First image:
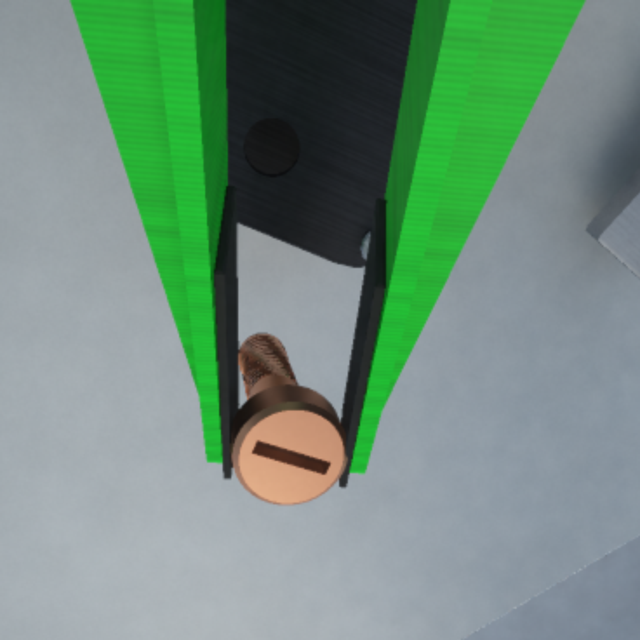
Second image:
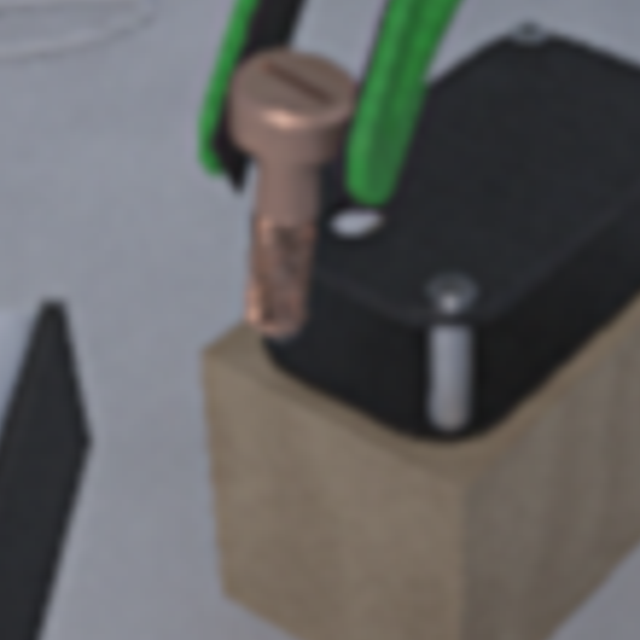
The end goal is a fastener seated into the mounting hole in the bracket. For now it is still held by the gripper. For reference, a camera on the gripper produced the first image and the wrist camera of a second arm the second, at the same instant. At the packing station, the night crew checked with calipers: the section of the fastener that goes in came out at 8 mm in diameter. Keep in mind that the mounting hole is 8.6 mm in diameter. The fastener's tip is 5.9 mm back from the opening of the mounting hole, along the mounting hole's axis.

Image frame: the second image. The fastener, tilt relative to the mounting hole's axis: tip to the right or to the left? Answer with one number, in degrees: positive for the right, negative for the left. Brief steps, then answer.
Tip at [274, 314]
30 mm back along its center line: [292, 123]
If it were straight, that would be at [264, 116]
The difference has a component of 28.1 px to the right
At about 8.45 px/mm, that's 28.1 / 8.45 = 3.3 mm
Its rear end leans asin(3.3 / 30) = 6° that way, so its tip points to the left
Final answer: -6
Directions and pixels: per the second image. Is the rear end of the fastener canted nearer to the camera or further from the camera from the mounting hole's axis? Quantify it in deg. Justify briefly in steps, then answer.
If it were straight, the fastener would be seen about 51° from end-on
It's seen about 49° from end-on
Its rear end leans 51 - 49 = 2° nearer to the camera, so its tip points further from the camera
Final answer: 2° nearer
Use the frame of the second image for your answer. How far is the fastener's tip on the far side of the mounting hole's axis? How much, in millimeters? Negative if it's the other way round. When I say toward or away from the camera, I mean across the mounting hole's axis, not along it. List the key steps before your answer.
Tip at [274, 314], mounting hole at [359, 216]
Gap along the axis ≈ 5.9 mm
Pushed straight in, it lands at [276, 350]
Its miss has a component of 131.6 px nearer to the camera
Scale that way ≈ 4.54 px/mm
Offset = 131.6 / 4.54 = 29.0 mm
Final answer: -29.0
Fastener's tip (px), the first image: [261, 354]
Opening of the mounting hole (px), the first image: [271, 147]
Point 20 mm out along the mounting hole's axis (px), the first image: [271, 171]
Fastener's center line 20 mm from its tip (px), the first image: [276, 406]
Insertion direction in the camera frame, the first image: [-0.04, -0.48, 0.88]
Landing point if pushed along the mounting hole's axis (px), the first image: [262, 342]
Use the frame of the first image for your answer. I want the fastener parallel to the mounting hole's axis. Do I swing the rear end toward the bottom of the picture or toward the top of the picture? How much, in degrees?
1° up
